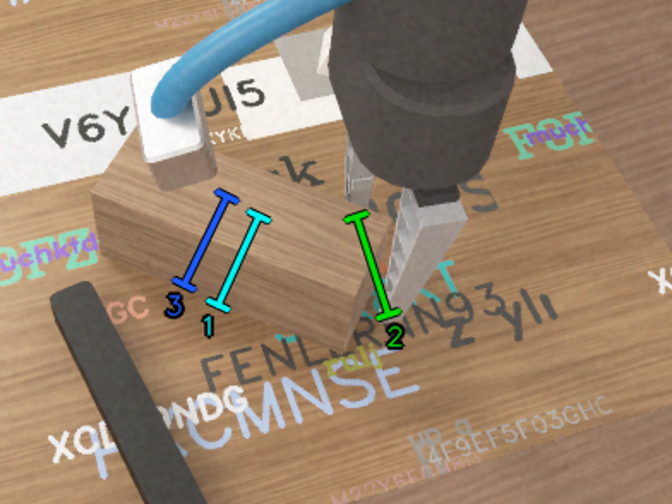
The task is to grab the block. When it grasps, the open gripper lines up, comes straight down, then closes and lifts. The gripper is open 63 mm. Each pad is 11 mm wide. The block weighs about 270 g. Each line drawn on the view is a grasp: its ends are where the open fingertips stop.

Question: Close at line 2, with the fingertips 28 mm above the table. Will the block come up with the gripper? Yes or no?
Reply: No
